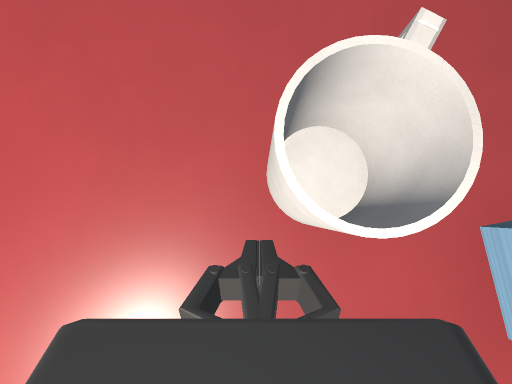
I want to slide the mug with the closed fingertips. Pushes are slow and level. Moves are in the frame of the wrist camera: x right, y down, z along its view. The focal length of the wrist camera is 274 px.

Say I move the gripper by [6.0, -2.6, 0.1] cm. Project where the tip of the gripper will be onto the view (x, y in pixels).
[362, 205]

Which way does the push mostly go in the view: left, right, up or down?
right

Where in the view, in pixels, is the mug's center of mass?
[340, 153]

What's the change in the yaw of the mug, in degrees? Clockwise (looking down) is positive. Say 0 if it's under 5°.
-37
